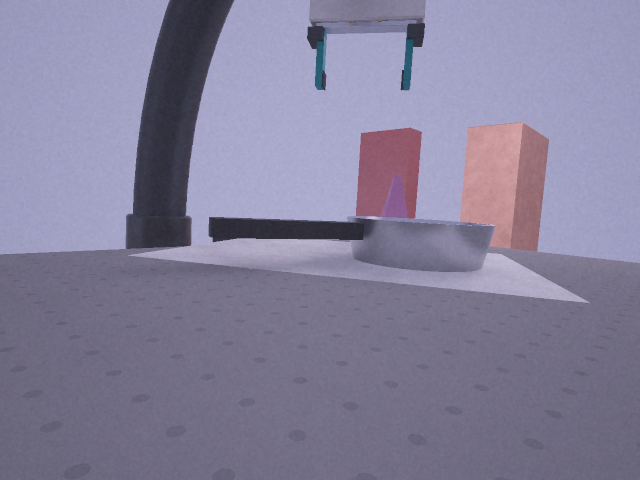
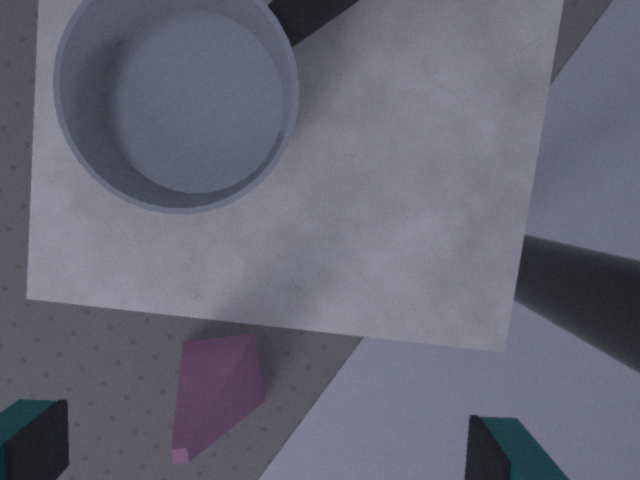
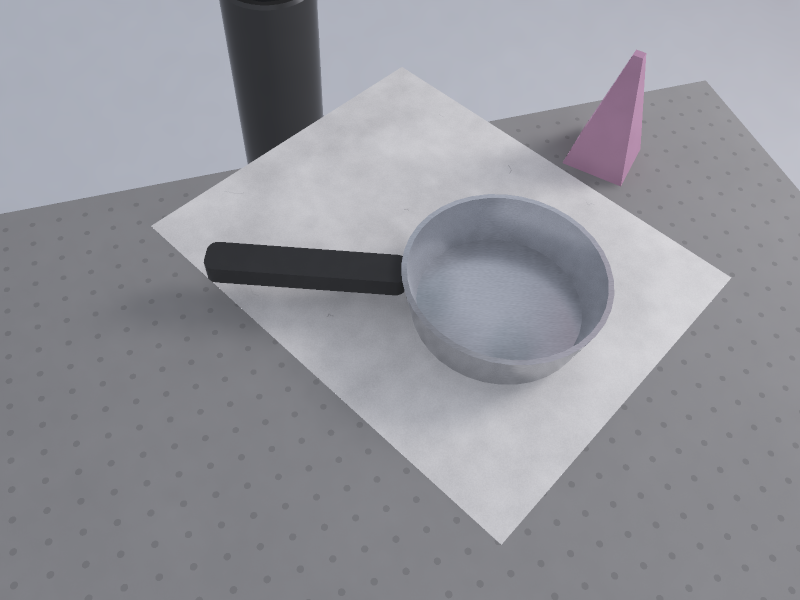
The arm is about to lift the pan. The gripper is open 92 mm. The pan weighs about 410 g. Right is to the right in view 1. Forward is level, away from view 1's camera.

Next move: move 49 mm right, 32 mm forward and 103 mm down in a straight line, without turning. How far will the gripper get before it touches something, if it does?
All the way
